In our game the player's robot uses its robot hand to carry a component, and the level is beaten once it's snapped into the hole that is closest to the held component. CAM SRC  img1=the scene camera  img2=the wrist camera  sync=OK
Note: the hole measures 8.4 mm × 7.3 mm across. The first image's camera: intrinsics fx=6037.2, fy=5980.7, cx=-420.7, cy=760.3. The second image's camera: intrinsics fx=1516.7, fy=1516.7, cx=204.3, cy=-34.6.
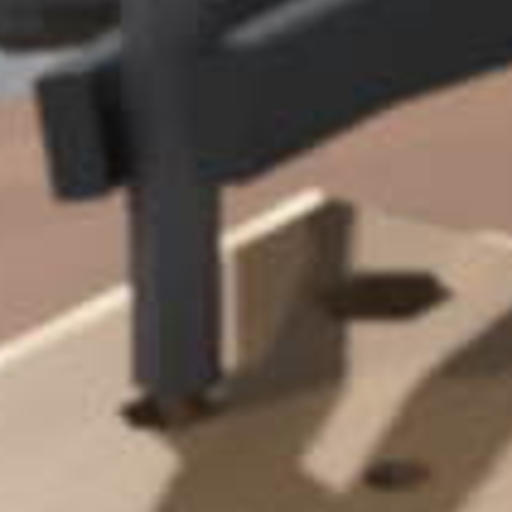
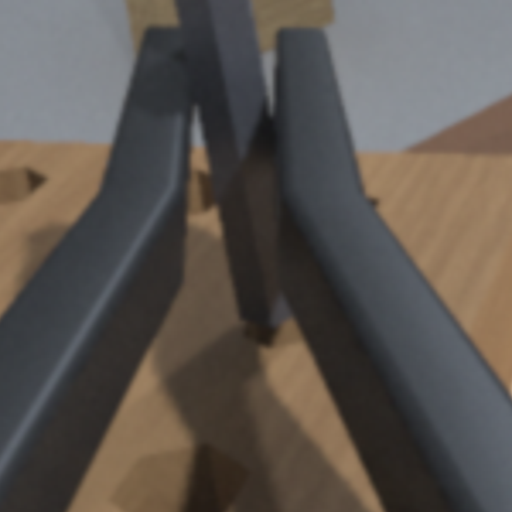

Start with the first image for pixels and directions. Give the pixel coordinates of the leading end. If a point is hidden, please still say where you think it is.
[178, 384]
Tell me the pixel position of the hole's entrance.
[170, 409]
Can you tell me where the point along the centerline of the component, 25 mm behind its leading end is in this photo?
[171, 71]
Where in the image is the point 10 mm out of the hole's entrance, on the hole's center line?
[158, 290]
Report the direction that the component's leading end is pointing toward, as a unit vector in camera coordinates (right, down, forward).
[0.06, 0.93, 0.37]
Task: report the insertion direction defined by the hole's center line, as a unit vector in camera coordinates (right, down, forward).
[0.13, 0.88, 0.45]
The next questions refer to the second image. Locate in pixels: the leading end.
[272, 305]
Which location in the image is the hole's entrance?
[284, 323]
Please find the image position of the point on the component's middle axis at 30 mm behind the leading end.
[217, 23]
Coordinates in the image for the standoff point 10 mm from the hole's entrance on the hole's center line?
[270, 229]
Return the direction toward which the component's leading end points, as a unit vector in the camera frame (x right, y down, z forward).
[0.18, 0.91, 0.39]
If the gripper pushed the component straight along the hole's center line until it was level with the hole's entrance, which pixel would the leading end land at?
[275, 325]
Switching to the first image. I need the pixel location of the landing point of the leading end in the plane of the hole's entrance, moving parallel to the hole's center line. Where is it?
[181, 409]
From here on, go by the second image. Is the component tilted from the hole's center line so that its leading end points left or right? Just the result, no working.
right
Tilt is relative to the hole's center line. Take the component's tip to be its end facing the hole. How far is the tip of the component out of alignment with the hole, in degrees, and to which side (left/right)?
1.8 degrees, right
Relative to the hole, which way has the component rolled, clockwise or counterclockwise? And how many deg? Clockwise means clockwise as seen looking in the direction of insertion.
counterclockwise, 20.7°
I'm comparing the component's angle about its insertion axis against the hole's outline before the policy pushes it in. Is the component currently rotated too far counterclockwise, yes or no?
Yes.
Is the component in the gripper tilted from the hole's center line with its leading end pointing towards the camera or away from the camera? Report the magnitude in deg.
away, 6.3°
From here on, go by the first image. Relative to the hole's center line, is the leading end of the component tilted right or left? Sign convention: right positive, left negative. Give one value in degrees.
-3.8
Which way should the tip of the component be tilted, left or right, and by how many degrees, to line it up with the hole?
Right, 3.8 degrees
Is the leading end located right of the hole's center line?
yes
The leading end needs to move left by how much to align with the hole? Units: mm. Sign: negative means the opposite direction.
0.8
